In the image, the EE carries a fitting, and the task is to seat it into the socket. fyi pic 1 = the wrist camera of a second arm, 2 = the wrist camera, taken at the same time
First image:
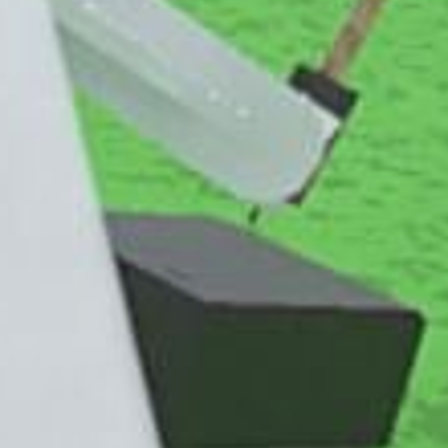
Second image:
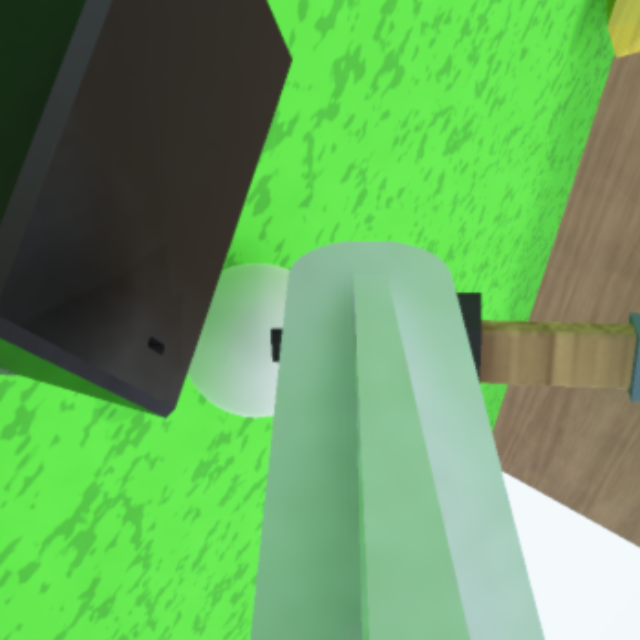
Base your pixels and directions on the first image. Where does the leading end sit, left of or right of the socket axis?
Right
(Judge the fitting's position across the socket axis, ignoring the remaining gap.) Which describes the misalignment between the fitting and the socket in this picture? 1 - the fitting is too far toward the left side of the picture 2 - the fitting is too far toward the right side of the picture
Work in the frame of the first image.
2
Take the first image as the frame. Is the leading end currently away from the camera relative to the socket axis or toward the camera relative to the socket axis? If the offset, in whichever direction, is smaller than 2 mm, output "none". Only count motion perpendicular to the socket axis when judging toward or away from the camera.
none
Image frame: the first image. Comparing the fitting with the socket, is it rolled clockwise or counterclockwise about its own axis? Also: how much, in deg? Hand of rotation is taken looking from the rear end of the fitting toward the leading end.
Clockwise, 49°
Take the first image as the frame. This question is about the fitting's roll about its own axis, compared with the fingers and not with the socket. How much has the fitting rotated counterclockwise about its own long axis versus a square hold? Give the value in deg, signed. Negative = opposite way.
-3
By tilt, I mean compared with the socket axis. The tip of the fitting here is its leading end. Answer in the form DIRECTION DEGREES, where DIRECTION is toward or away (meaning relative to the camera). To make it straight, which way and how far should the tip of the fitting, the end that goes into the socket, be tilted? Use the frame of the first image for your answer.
away 8
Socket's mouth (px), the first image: x=178, y=274
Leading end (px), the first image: x=250, y=221
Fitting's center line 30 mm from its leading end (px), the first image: x=361, y=17
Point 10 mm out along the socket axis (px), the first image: x=199, y=203
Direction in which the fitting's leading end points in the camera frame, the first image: [-0.45, 0.89, 0.09]
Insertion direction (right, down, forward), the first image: [-0.23, 0.96, 0.17]
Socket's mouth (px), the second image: x=156, y=345
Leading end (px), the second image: x=271, y=345
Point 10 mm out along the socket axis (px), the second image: x=248, y=370
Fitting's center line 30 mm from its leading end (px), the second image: x=569, y=354
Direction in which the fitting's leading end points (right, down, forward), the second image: [-0.99, -0.03, 0.15]
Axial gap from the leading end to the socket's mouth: 10 mm
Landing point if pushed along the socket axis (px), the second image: x=188, y=323
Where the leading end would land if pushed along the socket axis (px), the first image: x=230, y=291
